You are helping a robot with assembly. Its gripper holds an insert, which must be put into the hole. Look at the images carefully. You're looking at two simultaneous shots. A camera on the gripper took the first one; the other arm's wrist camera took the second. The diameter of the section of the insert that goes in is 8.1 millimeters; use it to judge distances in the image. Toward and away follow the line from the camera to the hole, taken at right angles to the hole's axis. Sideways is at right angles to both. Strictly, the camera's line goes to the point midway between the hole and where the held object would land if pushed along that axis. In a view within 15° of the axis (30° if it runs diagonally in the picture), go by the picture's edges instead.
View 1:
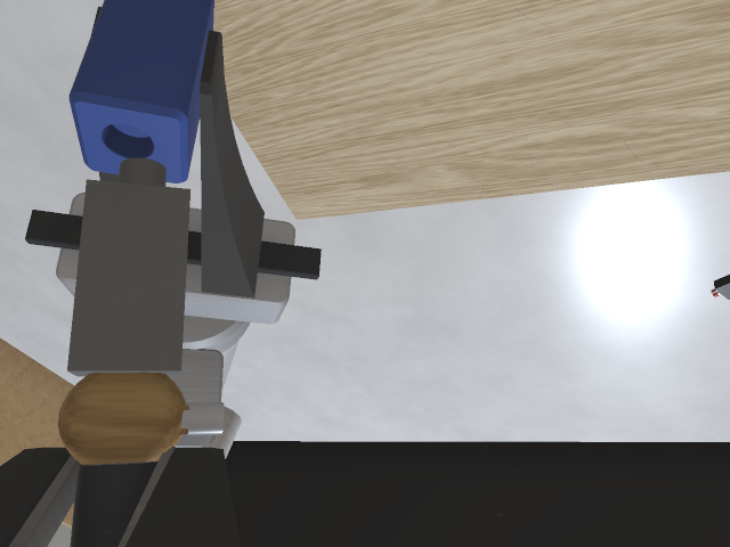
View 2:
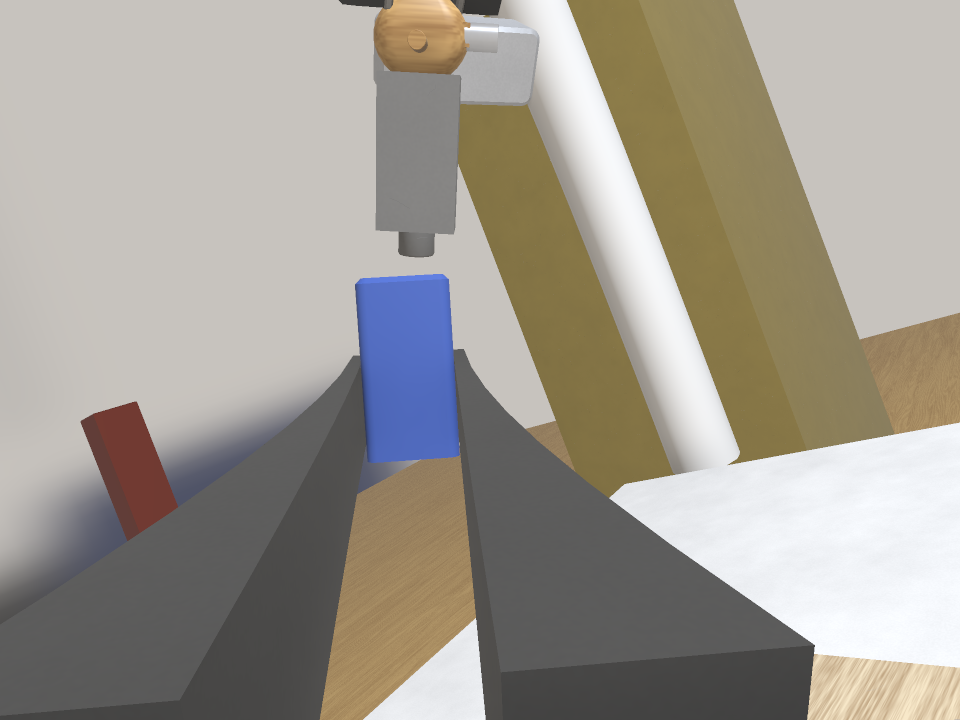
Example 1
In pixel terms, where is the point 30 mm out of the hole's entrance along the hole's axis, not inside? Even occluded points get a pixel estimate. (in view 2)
[391, 143]
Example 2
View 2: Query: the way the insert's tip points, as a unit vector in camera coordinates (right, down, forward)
[-0.05, 0.95, 0.32]
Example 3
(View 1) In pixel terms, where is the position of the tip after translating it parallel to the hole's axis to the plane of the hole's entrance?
[149, 145]
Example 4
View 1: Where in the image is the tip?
[143, 167]
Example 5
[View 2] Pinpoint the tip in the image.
[416, 254]
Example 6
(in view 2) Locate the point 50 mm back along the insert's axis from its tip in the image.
[421, 9]
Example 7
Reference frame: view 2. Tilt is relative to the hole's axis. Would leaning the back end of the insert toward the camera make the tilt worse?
Yes
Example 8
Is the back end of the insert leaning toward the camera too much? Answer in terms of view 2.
Yes
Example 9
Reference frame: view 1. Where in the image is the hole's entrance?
[127, 142]
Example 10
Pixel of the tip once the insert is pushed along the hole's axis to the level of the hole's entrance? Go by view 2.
[417, 277]
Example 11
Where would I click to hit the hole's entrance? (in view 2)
[400, 278]
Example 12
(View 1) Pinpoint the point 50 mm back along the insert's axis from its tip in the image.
[122, 450]
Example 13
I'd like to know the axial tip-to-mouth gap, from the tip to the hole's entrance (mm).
5.3 mm
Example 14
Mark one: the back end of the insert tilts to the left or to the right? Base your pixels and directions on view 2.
right
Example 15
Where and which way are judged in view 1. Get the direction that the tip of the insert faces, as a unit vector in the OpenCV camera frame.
[-0.03, -0.97, 0.25]
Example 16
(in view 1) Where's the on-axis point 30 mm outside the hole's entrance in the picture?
[88, 280]
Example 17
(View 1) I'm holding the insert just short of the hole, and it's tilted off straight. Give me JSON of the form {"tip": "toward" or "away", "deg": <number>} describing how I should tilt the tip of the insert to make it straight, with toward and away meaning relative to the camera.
{"tip": "away", "deg": 14}
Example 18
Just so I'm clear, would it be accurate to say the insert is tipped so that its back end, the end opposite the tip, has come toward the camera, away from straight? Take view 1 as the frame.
No
